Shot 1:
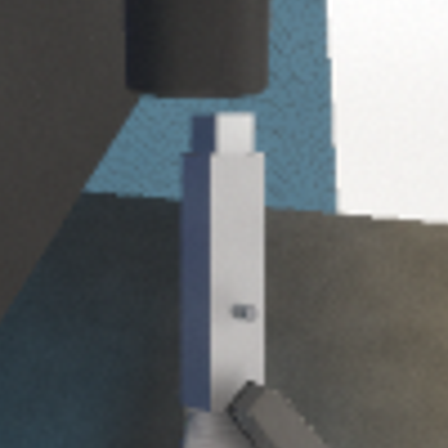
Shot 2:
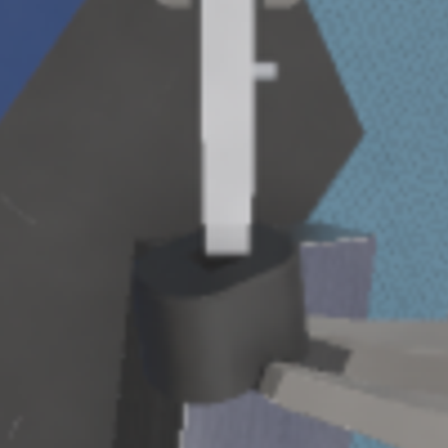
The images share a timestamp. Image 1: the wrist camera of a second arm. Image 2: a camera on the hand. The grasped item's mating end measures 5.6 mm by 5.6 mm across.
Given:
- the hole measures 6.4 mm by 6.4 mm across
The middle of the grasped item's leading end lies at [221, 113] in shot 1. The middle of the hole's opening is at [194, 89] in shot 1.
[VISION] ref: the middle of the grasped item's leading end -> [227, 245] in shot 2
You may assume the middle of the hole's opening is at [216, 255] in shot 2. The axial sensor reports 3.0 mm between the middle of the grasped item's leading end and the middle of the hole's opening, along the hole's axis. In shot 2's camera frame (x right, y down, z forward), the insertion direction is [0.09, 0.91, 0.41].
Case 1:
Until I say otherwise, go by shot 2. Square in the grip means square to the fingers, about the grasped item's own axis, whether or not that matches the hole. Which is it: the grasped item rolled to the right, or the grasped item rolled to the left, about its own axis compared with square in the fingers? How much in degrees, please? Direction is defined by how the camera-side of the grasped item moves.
0°
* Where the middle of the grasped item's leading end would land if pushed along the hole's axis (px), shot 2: [229, 265]
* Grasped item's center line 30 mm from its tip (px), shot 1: [222, 355]
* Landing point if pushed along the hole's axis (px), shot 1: [222, 89]
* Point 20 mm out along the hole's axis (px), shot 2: [200, 120]
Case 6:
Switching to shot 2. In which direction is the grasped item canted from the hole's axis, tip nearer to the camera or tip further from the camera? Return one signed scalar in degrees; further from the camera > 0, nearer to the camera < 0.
-4
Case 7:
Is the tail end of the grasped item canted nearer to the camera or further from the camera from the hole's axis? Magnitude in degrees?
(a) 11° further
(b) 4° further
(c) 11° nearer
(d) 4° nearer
b
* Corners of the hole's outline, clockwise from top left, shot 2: [183, 255], [222, 239], [249, 255], [209, 272]
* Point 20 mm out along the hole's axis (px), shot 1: [194, 247]
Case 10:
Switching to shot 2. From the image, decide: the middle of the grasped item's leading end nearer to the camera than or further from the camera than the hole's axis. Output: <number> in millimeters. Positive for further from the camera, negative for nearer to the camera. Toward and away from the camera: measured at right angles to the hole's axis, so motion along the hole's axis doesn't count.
-3.0
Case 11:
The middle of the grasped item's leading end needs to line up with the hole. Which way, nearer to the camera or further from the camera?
Further
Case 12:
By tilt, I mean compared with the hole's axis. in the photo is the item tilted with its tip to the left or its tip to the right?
left
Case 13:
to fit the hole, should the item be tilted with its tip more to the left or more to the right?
right
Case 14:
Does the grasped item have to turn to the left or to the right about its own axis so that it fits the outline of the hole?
Right
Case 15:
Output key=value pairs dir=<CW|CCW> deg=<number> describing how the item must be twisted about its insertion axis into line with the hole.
dir=CCW deg=35
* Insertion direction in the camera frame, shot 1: [0.00, -0.99, -0.10]
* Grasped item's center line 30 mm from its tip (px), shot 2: [228, 25]
